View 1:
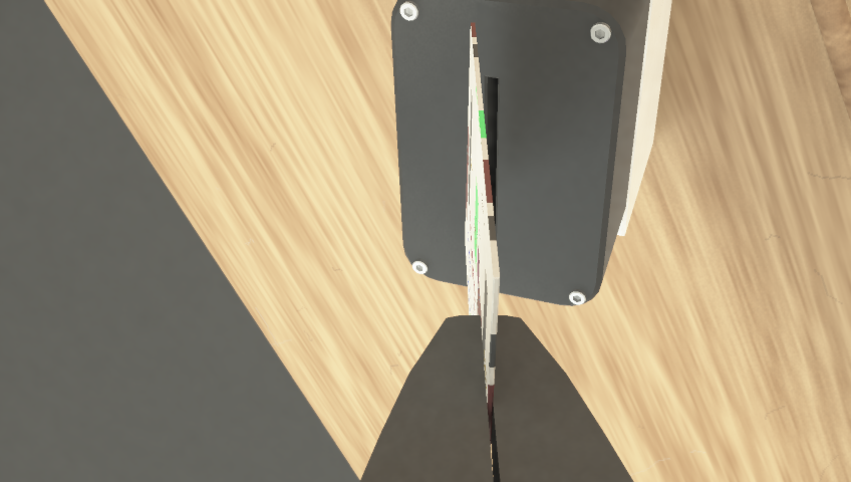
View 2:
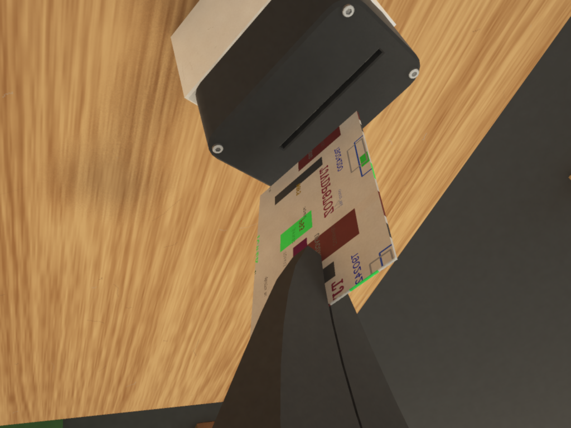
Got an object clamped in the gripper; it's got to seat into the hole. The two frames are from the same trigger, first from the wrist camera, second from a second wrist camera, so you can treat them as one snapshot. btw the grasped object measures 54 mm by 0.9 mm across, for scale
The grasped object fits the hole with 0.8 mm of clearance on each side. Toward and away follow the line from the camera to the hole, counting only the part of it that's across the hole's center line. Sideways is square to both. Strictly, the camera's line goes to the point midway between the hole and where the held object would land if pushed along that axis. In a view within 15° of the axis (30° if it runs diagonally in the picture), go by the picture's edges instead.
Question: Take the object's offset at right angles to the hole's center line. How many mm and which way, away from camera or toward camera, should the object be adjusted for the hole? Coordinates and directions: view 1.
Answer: 16.9 mm away from the camera.
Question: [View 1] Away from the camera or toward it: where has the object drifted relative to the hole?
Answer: Toward it
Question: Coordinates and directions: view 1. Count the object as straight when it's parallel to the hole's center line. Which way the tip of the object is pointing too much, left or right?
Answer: It points too much to the left.
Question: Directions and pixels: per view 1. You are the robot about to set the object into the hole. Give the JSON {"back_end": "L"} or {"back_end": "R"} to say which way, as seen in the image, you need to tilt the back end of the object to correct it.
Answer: {"back_end": "L"}
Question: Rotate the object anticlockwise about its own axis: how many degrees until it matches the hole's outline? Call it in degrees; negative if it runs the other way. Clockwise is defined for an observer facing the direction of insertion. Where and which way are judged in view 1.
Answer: +1
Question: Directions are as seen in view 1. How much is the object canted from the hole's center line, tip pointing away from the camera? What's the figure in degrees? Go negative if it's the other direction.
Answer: +9
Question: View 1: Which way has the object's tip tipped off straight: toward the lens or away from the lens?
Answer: Away from the lens, by 9°.
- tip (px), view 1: (469, 137)
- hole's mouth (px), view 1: (490, 182)
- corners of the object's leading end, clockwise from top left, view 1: (470, 28), (474, 28), (468, 232), (465, 232)
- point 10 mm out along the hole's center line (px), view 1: (478, 204)
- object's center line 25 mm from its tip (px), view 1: (473, 198)
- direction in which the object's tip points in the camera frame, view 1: [0.00, -0.58, 0.81]
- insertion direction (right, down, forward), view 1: [0.33, -0.57, 0.75]
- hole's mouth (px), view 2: (328, 102)
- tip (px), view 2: (306, 155)
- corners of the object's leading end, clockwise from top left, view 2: (262, 193), (353, 112), (355, 114), (263, 194)
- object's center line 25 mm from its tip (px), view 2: (308, 189)
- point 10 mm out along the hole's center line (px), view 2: (336, 117)
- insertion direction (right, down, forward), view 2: [-0.26, -0.72, 0.65]
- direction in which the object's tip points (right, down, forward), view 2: [0.00, -0.58, 0.81]
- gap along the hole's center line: 12.5 mm
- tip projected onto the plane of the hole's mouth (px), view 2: (298, 136)
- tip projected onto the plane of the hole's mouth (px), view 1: (485, 111)
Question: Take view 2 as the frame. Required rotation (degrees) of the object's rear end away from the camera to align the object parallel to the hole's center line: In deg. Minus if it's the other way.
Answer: +17
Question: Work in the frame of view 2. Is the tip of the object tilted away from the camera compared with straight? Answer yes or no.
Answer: yes
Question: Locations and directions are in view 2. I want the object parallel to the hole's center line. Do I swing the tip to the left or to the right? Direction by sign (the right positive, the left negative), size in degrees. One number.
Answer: -9
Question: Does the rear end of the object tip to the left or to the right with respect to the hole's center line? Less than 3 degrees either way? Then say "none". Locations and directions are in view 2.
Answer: left
